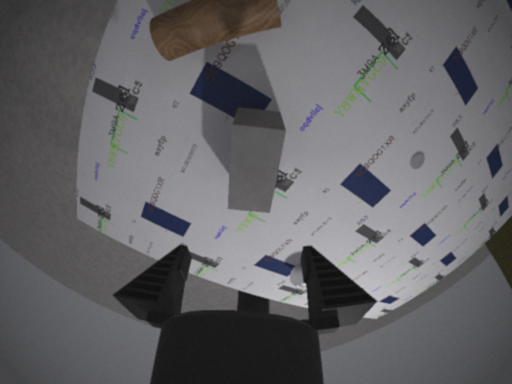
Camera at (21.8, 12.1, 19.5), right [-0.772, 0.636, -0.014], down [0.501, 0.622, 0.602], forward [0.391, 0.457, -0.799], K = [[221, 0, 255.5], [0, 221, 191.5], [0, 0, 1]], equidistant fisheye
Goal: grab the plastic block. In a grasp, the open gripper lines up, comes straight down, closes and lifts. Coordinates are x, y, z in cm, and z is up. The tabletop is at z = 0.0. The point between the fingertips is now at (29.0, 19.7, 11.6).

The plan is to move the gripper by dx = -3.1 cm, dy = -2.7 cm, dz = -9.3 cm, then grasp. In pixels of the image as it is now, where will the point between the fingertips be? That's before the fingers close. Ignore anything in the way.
(257, 128)

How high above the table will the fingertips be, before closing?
2.3 cm

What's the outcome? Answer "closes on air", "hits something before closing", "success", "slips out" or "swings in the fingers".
success

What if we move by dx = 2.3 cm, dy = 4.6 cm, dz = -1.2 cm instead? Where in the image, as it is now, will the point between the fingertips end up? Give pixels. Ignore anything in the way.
(263, 278)

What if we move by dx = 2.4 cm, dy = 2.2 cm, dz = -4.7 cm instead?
(242, 231)

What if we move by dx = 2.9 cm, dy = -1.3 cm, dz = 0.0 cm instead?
(196, 259)

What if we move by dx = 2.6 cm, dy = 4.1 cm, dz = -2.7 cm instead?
(255, 262)
